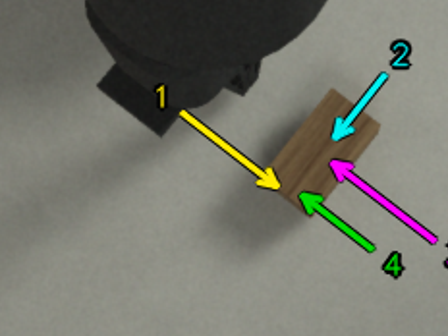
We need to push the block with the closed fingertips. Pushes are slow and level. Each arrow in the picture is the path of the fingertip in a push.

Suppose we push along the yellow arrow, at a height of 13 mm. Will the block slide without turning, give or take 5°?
No.
